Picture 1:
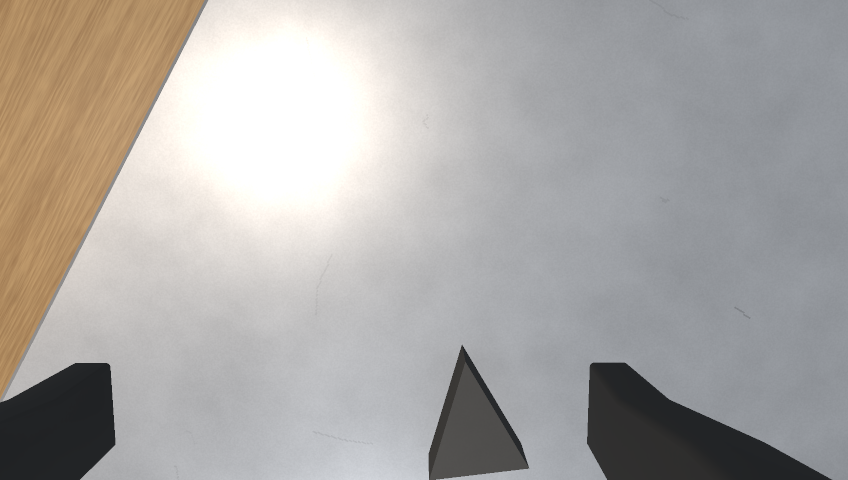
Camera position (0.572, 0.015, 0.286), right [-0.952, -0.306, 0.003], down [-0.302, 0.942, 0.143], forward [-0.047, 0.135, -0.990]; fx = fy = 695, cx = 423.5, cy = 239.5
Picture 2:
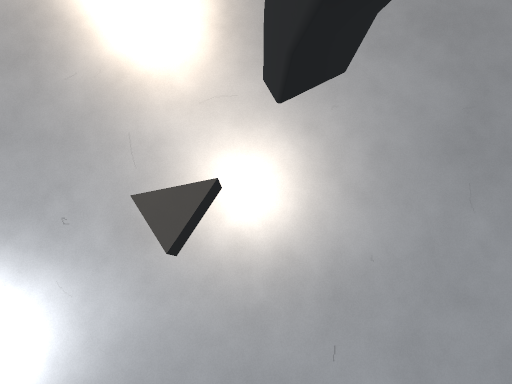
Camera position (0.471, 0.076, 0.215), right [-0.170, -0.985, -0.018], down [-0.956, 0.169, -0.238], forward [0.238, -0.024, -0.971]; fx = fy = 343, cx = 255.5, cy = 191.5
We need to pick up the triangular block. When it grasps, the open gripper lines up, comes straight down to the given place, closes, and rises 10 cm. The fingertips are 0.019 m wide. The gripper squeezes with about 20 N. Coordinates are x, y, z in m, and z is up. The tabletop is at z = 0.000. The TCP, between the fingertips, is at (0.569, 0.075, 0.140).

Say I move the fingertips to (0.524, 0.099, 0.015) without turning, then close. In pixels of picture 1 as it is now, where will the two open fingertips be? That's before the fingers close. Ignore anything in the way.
(343, 373) and (599, 373)

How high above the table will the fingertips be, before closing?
0.015 m

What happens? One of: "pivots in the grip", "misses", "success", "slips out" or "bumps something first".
success

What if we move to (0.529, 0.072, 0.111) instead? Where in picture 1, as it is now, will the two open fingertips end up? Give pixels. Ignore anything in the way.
(315, 399) and (712, 399)

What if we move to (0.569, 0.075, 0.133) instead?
(126, 394) and (581, 393)

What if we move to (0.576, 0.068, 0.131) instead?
(111, 354) and (563, 354)

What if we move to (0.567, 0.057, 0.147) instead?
(128, 343) and (635, 343)

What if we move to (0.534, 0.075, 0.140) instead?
(269, 452) and (739, 451)

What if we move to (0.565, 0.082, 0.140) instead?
(122, 441) and (593, 441)
